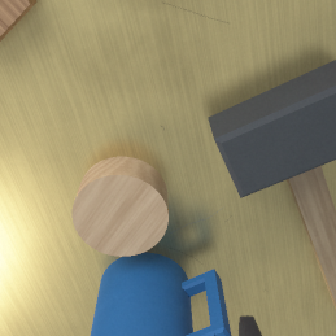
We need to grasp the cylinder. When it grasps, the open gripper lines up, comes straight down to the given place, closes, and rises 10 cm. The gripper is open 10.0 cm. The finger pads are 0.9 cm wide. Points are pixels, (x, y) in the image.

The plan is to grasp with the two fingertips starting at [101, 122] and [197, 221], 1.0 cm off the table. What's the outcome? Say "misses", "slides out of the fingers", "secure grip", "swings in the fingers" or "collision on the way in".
slides out of the fingers
